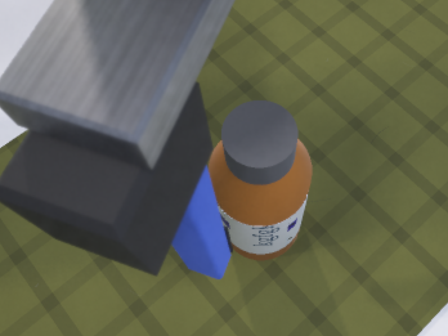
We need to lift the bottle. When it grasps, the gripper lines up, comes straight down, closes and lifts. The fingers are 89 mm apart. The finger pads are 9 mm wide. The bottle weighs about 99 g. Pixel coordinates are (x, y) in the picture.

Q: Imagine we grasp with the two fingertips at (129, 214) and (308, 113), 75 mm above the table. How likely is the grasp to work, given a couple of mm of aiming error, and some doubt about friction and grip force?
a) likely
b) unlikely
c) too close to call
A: c
